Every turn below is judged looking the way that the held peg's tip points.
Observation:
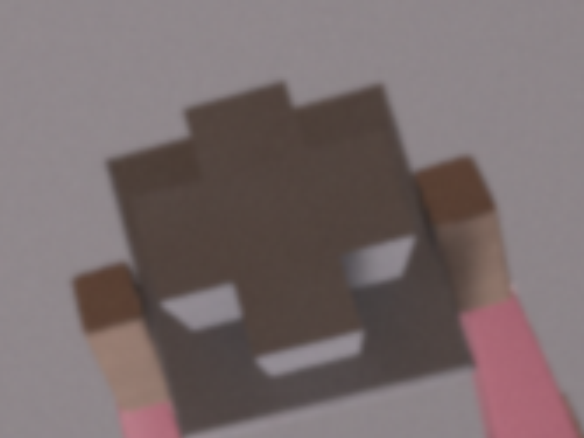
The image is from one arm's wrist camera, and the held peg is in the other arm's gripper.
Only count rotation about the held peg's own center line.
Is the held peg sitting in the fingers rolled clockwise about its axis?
No
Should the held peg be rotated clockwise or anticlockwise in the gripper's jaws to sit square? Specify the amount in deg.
Clockwise, 2°
